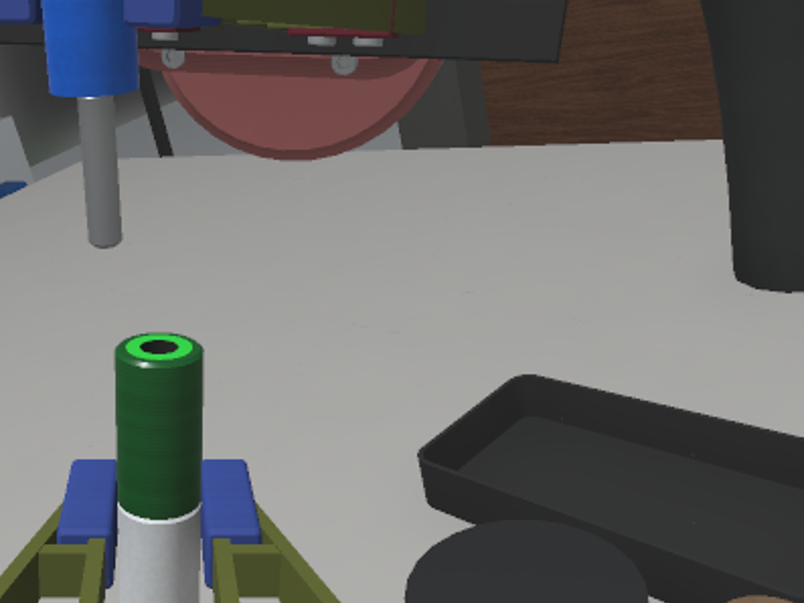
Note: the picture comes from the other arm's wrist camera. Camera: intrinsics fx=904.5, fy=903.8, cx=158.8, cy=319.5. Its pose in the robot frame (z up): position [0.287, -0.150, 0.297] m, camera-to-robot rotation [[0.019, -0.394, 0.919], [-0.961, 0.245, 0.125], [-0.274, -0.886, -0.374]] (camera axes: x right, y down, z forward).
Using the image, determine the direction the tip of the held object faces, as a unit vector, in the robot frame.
[0.00, 0.23, -0.97]
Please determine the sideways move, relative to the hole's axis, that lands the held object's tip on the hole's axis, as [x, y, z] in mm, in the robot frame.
[-10.3, -6.4, -1.3]
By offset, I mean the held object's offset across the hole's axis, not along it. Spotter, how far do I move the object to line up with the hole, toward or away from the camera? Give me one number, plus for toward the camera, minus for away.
+10.6 mm
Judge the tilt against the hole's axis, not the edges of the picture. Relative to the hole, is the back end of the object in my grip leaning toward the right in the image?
No
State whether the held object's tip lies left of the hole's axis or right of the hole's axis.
Left
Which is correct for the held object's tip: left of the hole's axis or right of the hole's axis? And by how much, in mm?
Left, 6.0 mm
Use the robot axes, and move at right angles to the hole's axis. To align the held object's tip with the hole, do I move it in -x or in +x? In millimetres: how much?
-x, 10.3 mm
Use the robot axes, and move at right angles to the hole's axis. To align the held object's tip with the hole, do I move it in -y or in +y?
-y
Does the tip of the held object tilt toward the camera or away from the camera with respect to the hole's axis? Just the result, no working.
Away
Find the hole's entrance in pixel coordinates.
(159, 347)
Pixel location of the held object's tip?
(105, 244)
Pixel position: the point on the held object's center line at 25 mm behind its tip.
(90, 22)
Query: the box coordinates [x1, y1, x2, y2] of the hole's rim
[139, 340, 178, 354]
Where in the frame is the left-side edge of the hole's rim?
(139, 347)
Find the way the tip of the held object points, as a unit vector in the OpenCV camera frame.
[0.04, 0.92, 0.39]
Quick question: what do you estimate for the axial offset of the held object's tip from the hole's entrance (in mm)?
8.8 mm
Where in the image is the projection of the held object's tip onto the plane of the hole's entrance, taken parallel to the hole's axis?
(107, 315)
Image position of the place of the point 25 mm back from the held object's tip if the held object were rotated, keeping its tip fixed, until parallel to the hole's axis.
(101, 21)
